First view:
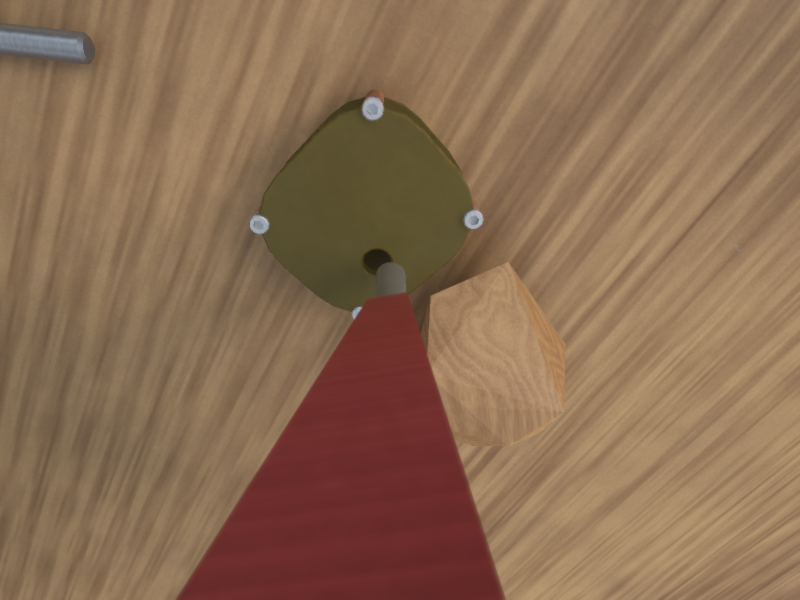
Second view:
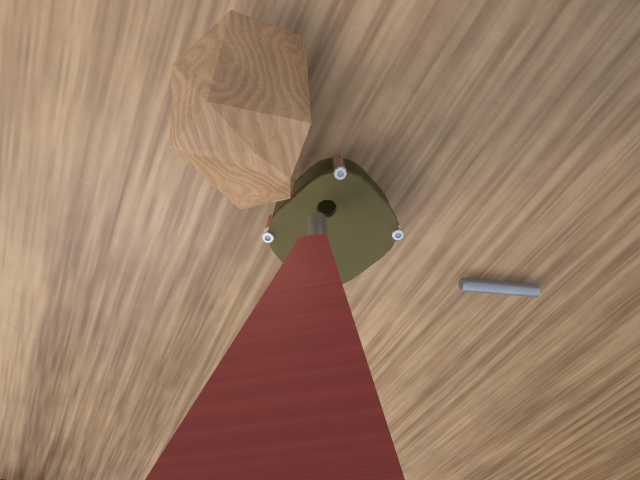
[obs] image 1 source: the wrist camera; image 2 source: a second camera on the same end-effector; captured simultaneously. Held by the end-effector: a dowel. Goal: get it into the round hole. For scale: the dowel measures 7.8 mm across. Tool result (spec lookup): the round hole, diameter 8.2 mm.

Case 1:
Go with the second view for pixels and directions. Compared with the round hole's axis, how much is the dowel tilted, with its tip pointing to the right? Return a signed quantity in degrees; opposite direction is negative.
0
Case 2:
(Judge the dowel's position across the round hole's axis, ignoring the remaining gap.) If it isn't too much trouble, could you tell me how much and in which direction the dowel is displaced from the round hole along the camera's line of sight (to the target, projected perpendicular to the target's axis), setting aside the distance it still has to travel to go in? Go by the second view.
0.8 mm away from the camera
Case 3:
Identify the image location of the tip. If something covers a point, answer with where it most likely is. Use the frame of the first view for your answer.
(390, 274)
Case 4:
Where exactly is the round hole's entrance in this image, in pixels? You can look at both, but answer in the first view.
(376, 263)
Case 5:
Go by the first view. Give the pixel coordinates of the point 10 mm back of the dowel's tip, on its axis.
(390, 291)
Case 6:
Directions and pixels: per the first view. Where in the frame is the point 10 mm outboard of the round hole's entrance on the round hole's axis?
(375, 279)
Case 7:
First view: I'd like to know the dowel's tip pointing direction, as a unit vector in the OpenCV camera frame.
[0.00, -0.48, 0.88]
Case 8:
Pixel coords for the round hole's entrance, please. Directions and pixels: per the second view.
(327, 209)
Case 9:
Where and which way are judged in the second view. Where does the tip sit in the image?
(317, 219)
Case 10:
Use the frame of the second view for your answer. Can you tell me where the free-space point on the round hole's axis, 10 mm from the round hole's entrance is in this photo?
(327, 219)
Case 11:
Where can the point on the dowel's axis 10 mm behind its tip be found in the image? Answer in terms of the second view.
(318, 231)
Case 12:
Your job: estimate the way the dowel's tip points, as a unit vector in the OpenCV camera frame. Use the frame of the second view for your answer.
[0.00, -0.48, 0.88]
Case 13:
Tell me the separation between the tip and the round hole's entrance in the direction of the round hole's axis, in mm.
8.9 mm
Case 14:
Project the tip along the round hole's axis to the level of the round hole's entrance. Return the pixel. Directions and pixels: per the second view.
(317, 211)
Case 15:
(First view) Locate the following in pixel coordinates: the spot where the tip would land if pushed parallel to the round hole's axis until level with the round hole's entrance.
(390, 260)
